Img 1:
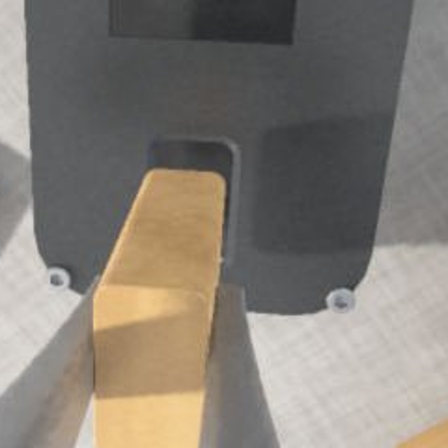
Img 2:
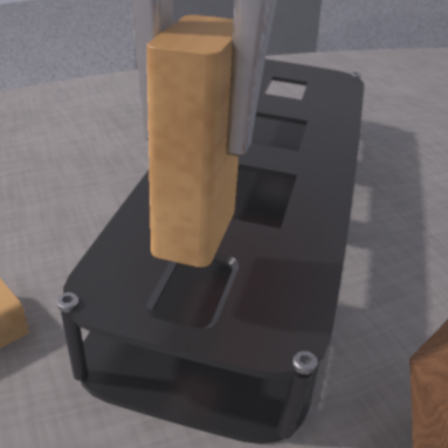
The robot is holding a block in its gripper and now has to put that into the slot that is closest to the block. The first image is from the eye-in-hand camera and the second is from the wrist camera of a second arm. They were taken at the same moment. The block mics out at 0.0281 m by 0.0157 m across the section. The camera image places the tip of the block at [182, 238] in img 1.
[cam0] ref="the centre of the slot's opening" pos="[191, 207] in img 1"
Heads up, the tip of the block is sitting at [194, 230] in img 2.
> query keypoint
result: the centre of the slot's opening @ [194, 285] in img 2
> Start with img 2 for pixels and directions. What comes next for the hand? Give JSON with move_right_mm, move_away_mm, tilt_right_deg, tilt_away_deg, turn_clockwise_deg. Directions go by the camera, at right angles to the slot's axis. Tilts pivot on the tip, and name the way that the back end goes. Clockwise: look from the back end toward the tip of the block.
{"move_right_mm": 0.5, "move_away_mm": -0.2, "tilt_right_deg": 0, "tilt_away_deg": 0, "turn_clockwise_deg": 0}
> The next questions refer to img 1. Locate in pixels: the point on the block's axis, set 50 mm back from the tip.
[152, 366]
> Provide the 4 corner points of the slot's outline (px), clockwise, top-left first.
[155, 140], [234, 144], [225, 270], [152, 265]
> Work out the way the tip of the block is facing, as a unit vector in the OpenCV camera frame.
[0.10, -0.43, 0.90]
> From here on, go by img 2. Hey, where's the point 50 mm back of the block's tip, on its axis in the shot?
[200, 47]
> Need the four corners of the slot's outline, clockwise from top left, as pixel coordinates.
[182, 248], [235, 260], [208, 327], [148, 312]
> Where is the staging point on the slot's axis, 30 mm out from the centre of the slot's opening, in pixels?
[197, 196]
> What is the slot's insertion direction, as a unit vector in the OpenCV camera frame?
[0.00, 0.79, 0.62]
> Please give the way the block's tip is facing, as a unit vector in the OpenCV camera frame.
[0.00, 0.79, 0.62]
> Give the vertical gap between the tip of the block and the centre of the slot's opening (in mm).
19 mm
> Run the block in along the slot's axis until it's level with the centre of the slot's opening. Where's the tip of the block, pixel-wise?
[192, 284]
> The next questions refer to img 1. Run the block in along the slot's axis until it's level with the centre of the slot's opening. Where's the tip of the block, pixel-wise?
[189, 206]
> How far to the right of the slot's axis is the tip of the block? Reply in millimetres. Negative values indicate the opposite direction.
-1
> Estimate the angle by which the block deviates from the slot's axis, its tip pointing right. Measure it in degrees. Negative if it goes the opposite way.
0
